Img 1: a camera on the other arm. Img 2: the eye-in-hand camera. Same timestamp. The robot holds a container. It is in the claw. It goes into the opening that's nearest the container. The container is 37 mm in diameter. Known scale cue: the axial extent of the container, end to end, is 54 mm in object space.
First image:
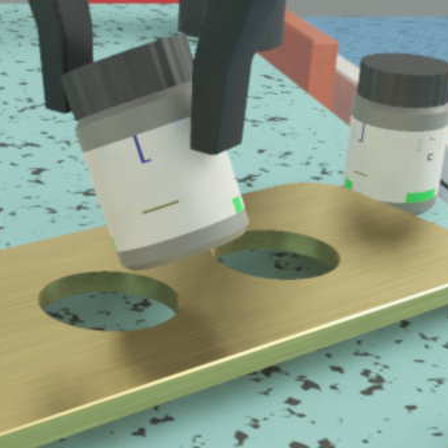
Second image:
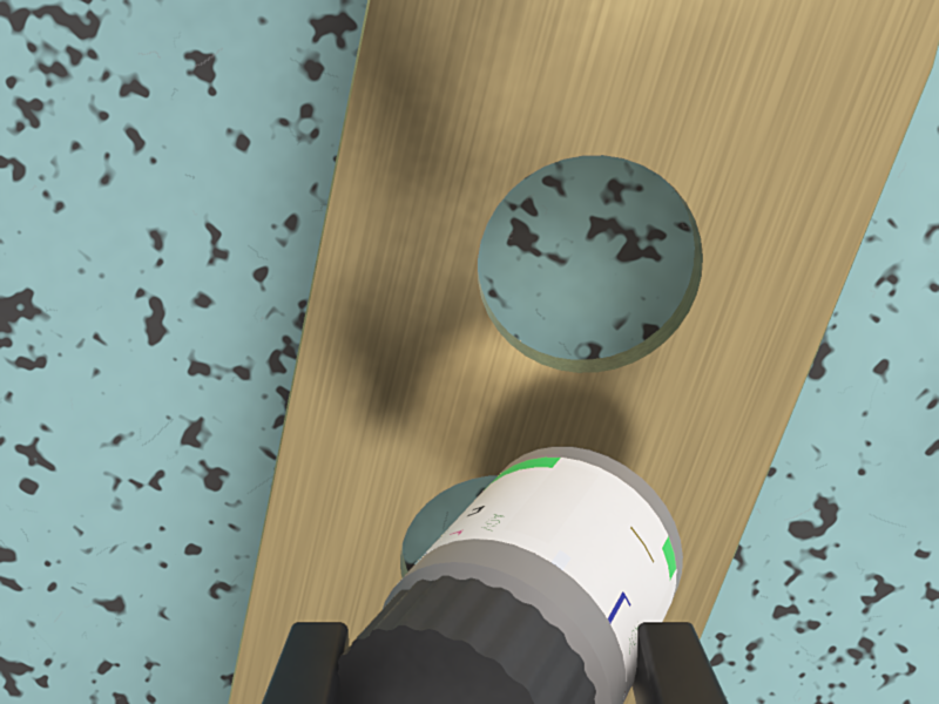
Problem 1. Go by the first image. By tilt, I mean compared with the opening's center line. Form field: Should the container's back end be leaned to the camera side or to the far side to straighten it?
The back end should be leaned 16° to the camera side.
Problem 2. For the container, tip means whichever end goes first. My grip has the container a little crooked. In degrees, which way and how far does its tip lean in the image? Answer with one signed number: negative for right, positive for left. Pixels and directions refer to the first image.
-21°
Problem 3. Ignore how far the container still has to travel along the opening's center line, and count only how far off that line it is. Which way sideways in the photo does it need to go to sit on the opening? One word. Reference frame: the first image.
left
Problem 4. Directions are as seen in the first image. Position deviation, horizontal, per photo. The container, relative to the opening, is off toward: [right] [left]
Right
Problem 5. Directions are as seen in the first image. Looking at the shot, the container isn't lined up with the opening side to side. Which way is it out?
Right
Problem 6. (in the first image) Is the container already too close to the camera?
No
